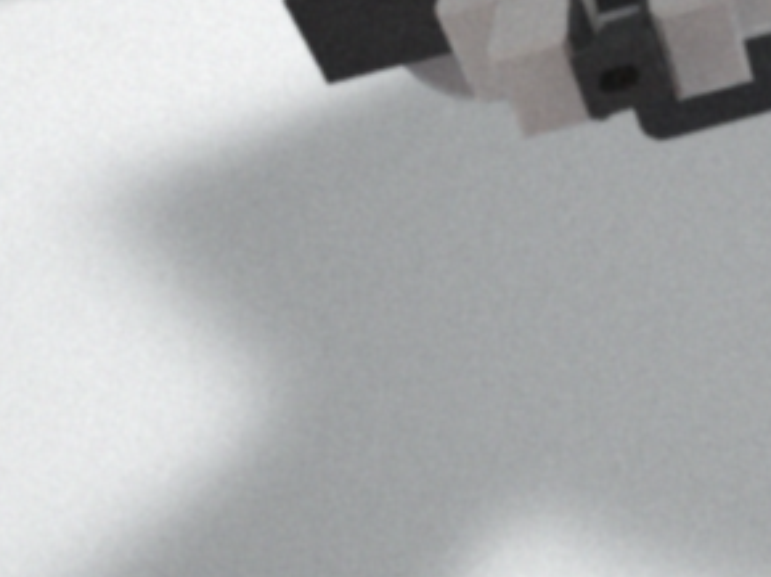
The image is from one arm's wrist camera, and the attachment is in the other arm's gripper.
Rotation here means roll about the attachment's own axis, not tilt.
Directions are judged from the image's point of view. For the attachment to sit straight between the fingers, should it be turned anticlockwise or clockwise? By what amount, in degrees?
Clockwise, 2°
